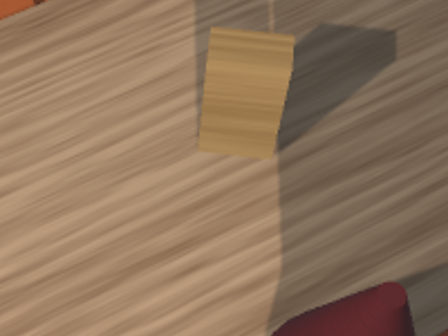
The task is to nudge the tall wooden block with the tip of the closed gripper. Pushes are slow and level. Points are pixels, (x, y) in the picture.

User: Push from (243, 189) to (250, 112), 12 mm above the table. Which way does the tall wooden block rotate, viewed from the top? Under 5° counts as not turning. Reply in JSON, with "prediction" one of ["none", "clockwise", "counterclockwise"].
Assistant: {"prediction": "counterclockwise"}
